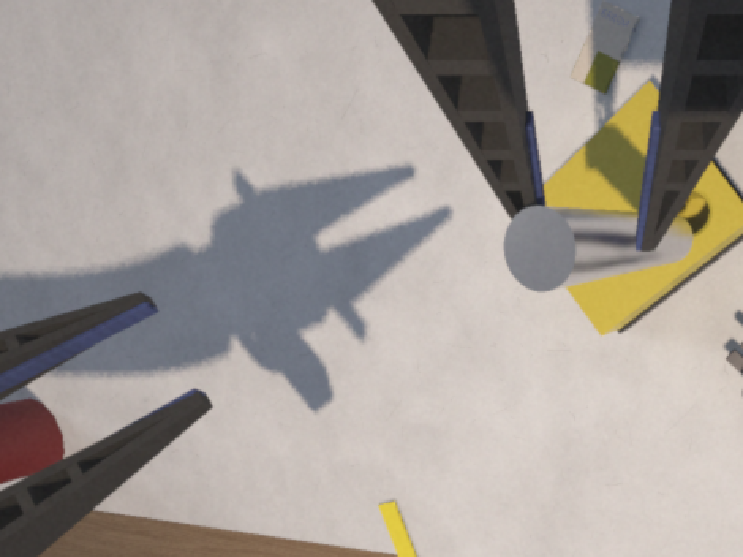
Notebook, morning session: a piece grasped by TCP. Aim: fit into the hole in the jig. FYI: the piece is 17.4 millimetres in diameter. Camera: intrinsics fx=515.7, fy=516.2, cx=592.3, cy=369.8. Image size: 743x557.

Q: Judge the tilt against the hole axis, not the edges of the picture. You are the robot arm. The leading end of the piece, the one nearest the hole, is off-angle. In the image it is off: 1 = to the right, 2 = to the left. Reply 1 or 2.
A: 1
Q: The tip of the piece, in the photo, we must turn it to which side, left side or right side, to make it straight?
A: left
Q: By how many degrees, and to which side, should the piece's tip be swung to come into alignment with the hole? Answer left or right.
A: 6 degrees, left
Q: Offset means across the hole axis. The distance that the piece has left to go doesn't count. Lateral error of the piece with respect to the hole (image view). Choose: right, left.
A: Left
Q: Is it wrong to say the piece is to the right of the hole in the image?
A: Yes
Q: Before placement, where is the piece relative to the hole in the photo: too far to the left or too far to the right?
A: It's too far to the left.
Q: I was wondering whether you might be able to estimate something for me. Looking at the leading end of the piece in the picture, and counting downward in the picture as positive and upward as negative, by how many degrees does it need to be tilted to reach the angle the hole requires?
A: +4°
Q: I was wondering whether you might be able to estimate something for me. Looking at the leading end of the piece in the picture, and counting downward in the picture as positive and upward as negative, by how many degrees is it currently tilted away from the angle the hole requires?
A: -4°
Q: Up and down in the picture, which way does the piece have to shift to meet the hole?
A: Up
